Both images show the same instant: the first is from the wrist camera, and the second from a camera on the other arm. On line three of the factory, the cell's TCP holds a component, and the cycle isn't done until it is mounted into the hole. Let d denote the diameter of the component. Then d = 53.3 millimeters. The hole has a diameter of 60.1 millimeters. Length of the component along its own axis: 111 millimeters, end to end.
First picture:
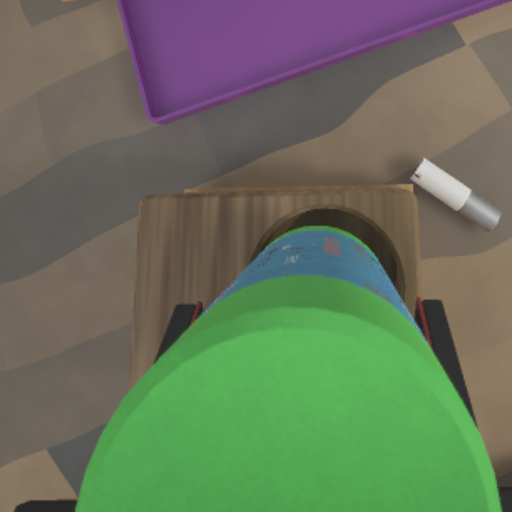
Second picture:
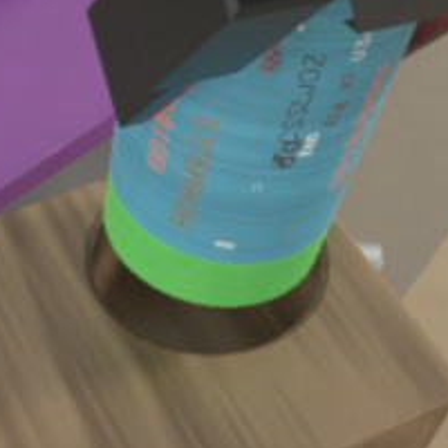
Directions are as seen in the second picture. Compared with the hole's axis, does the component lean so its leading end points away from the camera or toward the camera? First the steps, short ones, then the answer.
If it were straight, the component would be seen about 42° from end-on
It's seen about 45° from end-on
Its back end leans 45 - 42 = 3° away from the camera, so its leading end points toward the camera
Answer: toward

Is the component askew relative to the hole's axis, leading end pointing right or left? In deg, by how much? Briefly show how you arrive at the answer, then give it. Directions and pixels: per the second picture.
Leading end at (210, 227)
30 mm back along its center line: (236, 131)
If it were straight, that would be at (222, 133)
The difference has a component of 13.7 px right
At about 4.58 px/mm, that's 13.7 / 4.58 = 3.0 mm
Its back end leans asin(3.0 / 30) = 6° that way, so its leading end points left
Answer: left, 6°

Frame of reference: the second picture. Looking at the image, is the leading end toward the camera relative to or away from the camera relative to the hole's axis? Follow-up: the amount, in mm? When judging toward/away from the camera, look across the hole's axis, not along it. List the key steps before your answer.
The second picture: leading end at (210, 227), hole at (206, 254)
The first picture: leading end at (316, 299), hole at (324, 285)
Let g be the gap along the axis, d the offset away from the second picture's camera, and s the offset to the right in the second picture
s ≈ 0.0 mm
In the second picture it looks 6.7 mm out along the axis: 0.65 g + 0.76 d = 6.7
In the first picture it looks 5.4 mm out along the axis: 0.24 g - 0.97 d + 0.05 s = 5.4
Solving: g = 13.0 mm, d = -2.3 mm
Answer: toward, 2.3 mm

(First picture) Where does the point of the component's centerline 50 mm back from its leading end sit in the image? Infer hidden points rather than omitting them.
(310, 351)

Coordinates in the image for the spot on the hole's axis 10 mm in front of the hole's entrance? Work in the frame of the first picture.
(321, 291)

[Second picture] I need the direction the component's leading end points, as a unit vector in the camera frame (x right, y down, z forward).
[-0.11, 0.52, 0.85]

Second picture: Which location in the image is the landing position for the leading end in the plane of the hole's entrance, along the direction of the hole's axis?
(205, 261)

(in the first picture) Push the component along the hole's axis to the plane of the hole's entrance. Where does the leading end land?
(321, 290)
